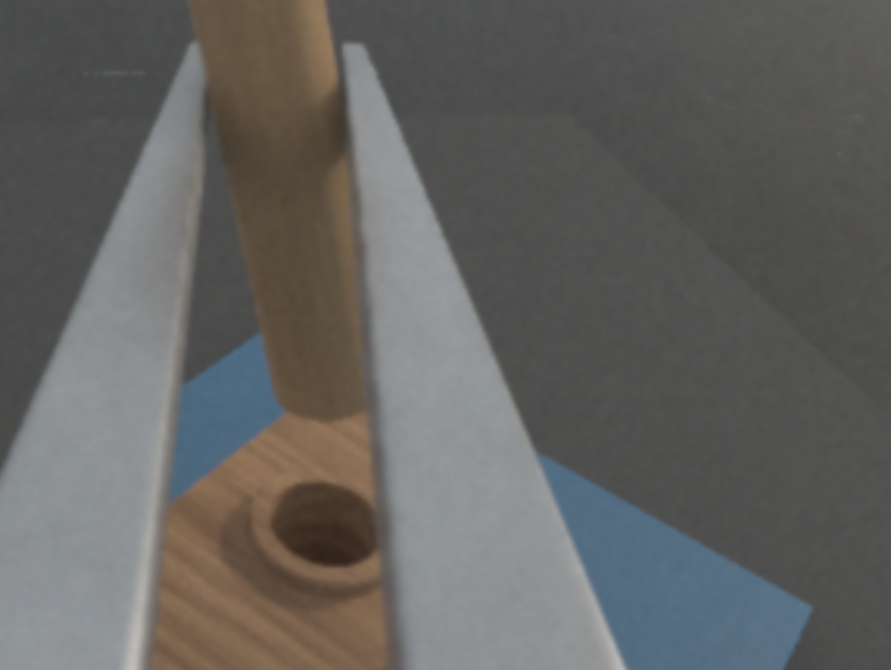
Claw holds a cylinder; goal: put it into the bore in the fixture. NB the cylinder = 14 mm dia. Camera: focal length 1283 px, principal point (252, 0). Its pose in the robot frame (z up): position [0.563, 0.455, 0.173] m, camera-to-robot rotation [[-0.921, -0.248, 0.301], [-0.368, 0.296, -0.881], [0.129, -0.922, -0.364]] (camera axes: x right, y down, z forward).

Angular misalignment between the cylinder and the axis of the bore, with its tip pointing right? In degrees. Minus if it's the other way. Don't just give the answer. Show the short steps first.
Tip at (333, 390)
30 mm back along its center line: (289, 168)
If it were straight, that would be at (374, 168)
The difference has a component of 83.8 px left
At about 9.09 px/mm, that's 83.8 / 9.09 = 9.2 mm
Its rear end leans asin(9.2 / 30) = 18° that way, so its tip points right
So: 18
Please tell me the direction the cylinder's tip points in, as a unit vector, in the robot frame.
[-0.29, -0.10, -0.95]
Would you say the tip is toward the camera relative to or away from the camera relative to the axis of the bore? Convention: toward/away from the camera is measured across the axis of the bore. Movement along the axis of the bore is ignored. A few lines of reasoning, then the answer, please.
Tip at (333, 390), bore at (325, 522)
Gap along the axis ≈ 21.4 mm
Pushed straight in, it lands at (307, 529)
Its miss has a component of 11.2 px toward the camera
Scale that way ≈ 5.83 px/mm
Offset = 11.2 / 5.83 = 1.9 mm
So: Toward
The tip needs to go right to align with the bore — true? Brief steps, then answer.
Tip at (333, 390), bore at (325, 522)
Gap along the axis ≈ 21.4 mm
Pushed straight in, it lands at (307, 529)
Its miss has a component of 17.2 px left
Scale that way ≈ 8.05 px/mm
Offset = 17.2 / 8.05 = 2.1 mm
So: Yes
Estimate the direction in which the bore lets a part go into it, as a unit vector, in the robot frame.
[0.00, 0.00, -1.00]
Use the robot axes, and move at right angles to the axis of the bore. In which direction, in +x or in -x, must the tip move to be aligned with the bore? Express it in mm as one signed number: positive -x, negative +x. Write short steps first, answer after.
Move right ≈ 2.1 mm, along [-0.98, -0.19, 0.00]
Move away from the camera ≈ 1.9 mm, along [0.19, -0.98, 0.00]
x: 2.1 × -0.98 + 1.9 × 0.19 = -1.7 mm
So: 1.7
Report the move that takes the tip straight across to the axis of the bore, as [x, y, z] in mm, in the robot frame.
[-1.7, -2.3, 0.0]
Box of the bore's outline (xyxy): [269, 481, 382, 567]
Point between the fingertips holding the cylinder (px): (276, 64)
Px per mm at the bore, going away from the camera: 5.8
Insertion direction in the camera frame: [-0.13, 0.92, 0.36]
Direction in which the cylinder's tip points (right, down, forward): [0.18, 0.92, 0.34]
